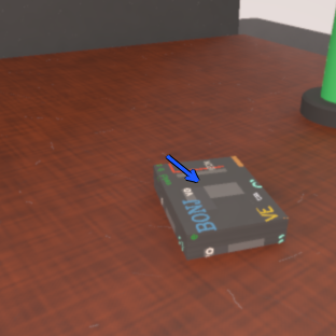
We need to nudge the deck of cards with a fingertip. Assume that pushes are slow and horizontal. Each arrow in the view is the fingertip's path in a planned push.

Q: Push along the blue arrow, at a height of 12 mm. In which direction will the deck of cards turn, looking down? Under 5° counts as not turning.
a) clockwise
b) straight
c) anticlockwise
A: b
